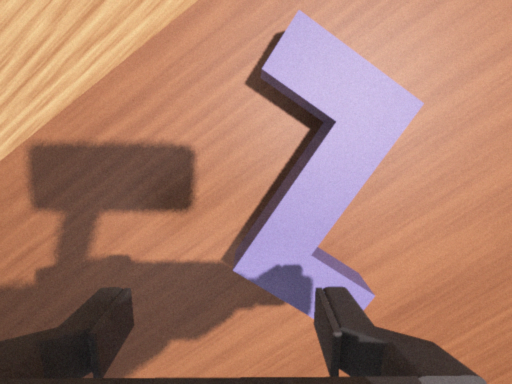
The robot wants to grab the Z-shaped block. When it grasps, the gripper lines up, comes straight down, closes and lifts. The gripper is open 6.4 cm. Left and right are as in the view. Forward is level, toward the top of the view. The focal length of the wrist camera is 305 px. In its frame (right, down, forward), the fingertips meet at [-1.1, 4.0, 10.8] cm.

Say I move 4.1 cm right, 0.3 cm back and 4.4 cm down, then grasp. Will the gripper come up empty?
Yes

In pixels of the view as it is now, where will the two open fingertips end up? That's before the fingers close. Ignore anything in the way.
[249, 260] and [377, 259]

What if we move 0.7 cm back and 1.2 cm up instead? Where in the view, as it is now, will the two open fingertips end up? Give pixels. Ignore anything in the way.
[120, 347] and [320, 346]
